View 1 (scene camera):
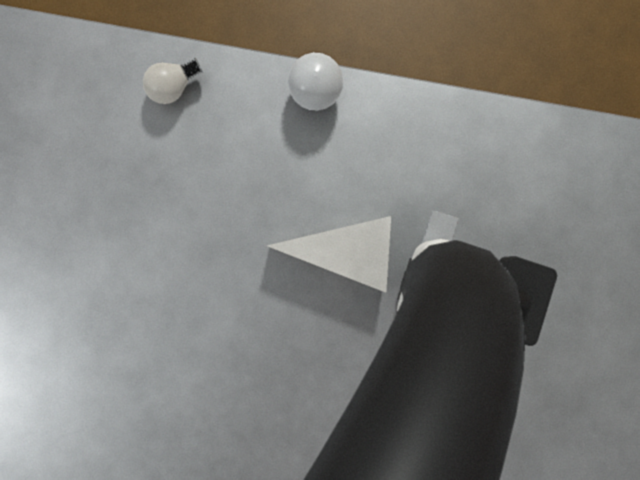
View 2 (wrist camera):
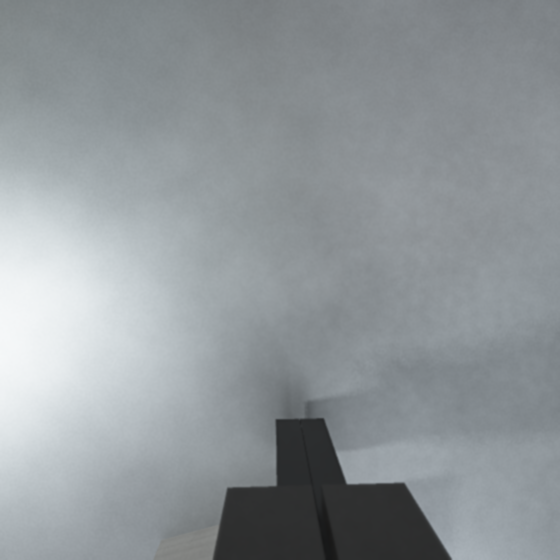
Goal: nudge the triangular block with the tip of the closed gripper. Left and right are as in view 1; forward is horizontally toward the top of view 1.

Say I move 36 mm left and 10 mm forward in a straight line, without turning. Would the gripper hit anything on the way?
Yes
